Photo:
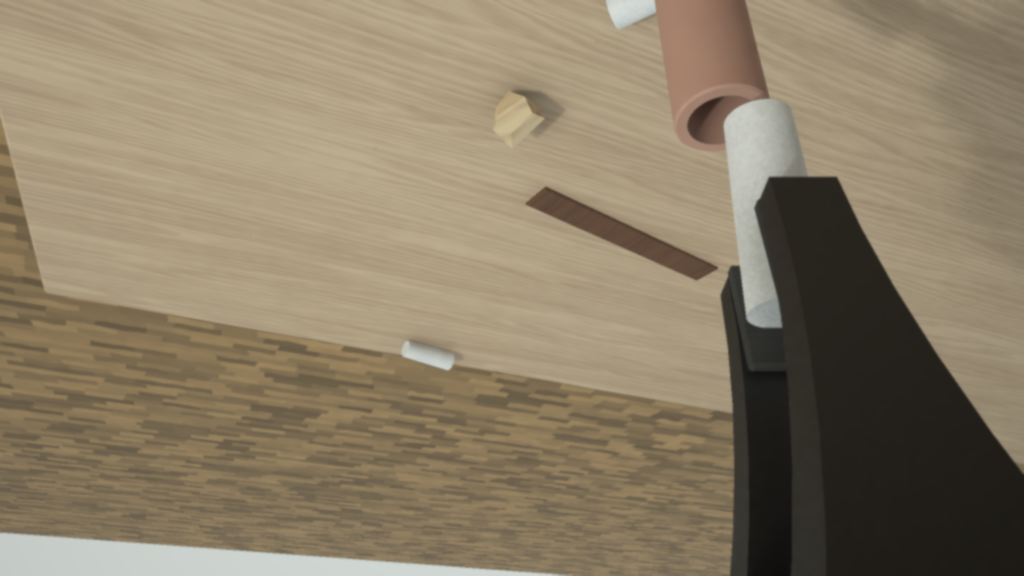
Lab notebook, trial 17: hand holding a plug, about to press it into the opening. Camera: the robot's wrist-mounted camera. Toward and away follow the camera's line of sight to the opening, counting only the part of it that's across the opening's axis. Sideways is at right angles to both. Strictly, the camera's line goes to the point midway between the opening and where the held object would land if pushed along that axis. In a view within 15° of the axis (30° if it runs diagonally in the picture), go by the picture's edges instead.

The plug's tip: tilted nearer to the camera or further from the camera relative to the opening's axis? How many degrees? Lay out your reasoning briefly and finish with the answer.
If it were straight, the plug would be seen about 49° from end-on
It's seen about 54° from end-on
Its back end leans 54 - 49 = 5° further from the camera, so its tip points nearer to the camera
Answer: nearer, 5°

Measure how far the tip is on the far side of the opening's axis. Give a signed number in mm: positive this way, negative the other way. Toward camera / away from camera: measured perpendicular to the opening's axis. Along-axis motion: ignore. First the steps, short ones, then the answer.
Tip at [757, 120], opening at [722, 121]
Gap along the axis ≈ 6.0 mm
Pushed straight in, it lands at [751, 93]
Its miss has a component of 19.0 px nearer to the camera
Scale that way ≈ 4.15 px/mm
Offset = 19.0 / 4.15 = 4.6 mm
Answer: -4.6

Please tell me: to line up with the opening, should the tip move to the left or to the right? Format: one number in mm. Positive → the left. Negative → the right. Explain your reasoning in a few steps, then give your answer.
Tip at [757, 120], opening at [722, 121]
Gap along the axis ≈ 6.0 mm
Pushed straight in, it lands at [751, 93]
Its miss has a component of 34.0 px to the right
Scale that way ≈ 6.47 px/mm
Offset = 34.0 / 6.47 = 5.3 mm
Answer: 5.3

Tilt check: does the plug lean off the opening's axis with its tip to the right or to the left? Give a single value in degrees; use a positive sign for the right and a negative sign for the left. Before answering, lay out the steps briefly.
Tip at [757, 120]
10 mm back along its center line: [767, 174]
If it were straight, that would be at [769, 170]
The difference has a component of 2.7 px to the left
At about 7.14 px/mm, that's 2.7 / 7.14 = 0.4 mm
Its back end leans asin(0.4 / 10) = 2° that way, so its tip points to the right
Answer: 2
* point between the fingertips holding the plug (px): [771, 236]
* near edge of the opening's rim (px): [716, 97]
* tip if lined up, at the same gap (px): [727, 147]
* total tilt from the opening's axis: 5°
